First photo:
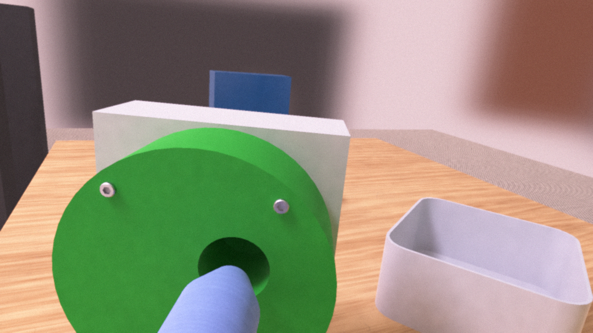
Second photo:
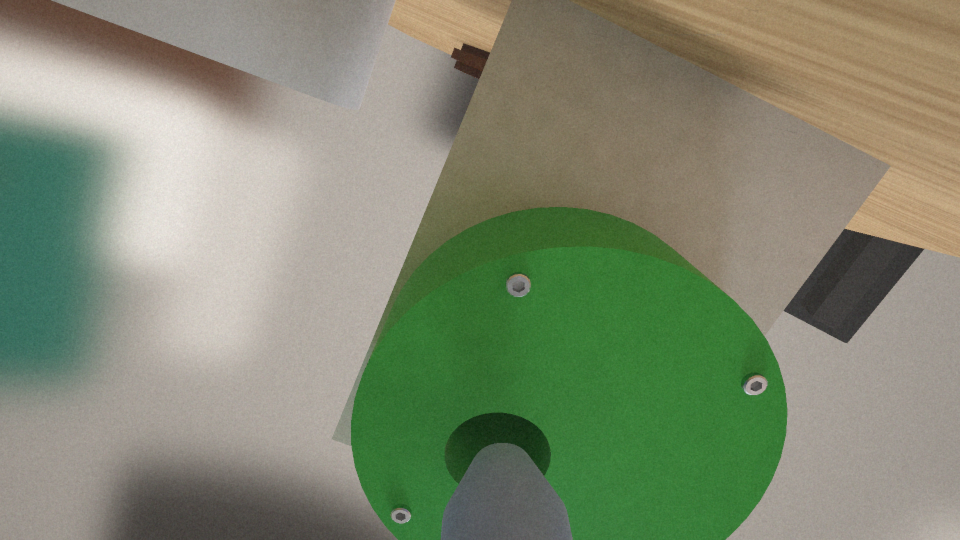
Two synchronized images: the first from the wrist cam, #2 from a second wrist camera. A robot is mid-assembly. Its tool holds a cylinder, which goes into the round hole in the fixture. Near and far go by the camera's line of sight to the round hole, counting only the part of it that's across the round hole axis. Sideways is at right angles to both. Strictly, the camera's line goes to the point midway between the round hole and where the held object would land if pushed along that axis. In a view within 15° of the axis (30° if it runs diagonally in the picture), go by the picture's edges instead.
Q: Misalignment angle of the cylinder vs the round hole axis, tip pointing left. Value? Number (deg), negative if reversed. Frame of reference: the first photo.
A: -1.4

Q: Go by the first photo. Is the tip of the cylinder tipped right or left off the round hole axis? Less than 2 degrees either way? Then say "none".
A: none

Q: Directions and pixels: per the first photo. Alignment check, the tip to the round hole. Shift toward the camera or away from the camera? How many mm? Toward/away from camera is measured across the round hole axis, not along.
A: 2.5 mm toward
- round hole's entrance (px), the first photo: (233, 269)
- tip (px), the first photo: (230, 283)
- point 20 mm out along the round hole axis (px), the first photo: (223, 298)
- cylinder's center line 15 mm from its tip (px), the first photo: (221, 305)
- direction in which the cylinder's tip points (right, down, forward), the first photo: [0.05, -0.27, 0.96]
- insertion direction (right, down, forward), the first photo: [0.03, -0.28, 0.96]
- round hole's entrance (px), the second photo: (497, 456)
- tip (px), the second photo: (501, 466)
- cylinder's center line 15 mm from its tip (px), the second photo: (504, 511)
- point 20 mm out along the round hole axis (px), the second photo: (499, 513)
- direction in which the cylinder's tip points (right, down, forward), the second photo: [0.00, -0.37, 0.93]
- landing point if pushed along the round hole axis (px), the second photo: (501, 450)
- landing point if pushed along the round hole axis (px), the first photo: (233, 274)

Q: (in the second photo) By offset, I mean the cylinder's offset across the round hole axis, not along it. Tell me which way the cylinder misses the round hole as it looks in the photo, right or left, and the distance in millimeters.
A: Right, 1.2 millimeters

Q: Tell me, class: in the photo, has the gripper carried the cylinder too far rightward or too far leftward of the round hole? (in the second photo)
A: It has carried it too far rightward.
